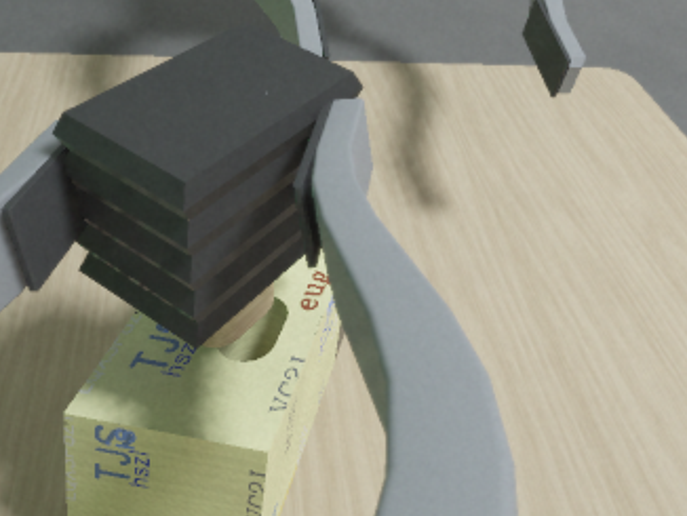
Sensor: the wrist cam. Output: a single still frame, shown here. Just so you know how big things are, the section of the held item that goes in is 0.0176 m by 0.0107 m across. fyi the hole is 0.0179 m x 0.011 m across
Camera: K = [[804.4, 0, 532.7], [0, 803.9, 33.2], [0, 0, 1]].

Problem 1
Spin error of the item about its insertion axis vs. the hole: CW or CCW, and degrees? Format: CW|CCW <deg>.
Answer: CW 24

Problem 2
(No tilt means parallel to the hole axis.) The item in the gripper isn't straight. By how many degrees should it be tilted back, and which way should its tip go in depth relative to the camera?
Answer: 6°, tip toward the camera

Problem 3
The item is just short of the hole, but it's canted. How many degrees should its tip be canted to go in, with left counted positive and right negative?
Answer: +5°

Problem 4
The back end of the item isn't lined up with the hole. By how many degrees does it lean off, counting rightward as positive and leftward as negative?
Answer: -5°

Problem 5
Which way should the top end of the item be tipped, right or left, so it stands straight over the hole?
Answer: It should be tipped right.

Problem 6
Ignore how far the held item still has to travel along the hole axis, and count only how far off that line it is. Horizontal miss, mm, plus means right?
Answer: -4.1 mm

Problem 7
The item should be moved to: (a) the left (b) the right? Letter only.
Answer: b

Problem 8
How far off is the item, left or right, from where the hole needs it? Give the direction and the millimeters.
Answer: 4.1 mm left

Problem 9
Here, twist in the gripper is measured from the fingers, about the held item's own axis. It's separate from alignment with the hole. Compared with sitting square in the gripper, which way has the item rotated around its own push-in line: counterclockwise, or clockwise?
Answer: It has rotated clockwise, by 33 degrees.

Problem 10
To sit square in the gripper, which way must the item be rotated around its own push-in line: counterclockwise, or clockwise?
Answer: It must be rotated counterclockwise, by 33 degrees.
